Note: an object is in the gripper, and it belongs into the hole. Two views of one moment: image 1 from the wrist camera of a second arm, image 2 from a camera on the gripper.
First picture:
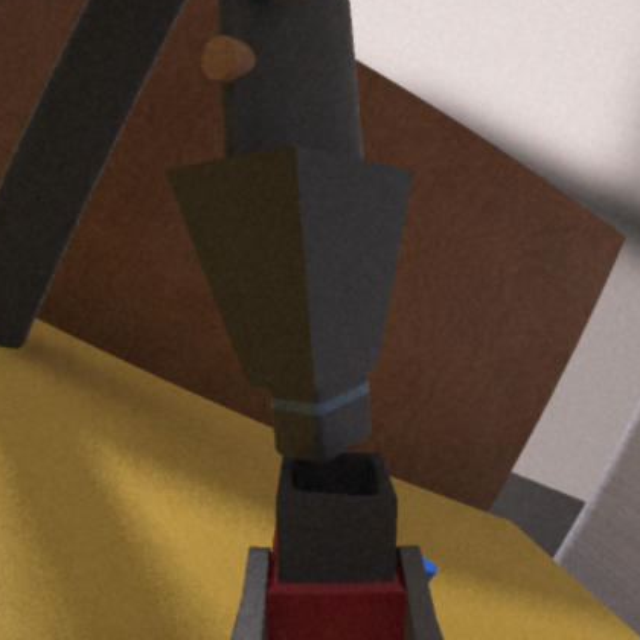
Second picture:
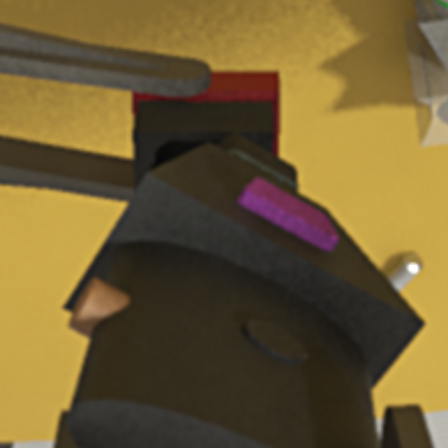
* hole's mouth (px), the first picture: (334, 473)
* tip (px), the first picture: (321, 445)
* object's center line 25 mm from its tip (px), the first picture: (310, 292)
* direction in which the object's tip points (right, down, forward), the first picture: [0.07, 1.00, 0.02]
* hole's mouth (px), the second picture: (203, 176)
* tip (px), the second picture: (249, 173)
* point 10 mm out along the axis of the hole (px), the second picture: (200, 206)
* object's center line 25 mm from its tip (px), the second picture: (247, 245)
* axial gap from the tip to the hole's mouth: 2.4 mm
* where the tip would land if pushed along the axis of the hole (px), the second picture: (249, 167)
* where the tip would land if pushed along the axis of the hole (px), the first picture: (321, 459)
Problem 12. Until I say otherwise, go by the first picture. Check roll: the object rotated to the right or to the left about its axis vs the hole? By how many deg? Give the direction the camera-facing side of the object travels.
left, 30.6 deg
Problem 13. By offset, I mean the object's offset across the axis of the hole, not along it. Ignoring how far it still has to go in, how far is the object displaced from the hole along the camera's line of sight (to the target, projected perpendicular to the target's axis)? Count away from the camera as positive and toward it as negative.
+7.7 mm
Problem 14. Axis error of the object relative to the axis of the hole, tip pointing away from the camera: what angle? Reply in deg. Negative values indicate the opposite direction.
1.0
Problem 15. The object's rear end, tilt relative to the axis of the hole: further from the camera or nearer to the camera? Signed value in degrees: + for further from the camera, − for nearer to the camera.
-1.0
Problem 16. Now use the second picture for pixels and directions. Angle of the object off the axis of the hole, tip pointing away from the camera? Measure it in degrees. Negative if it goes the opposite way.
3.9
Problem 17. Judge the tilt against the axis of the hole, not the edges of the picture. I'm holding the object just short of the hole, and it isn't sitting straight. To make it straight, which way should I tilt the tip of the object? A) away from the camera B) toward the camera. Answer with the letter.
B
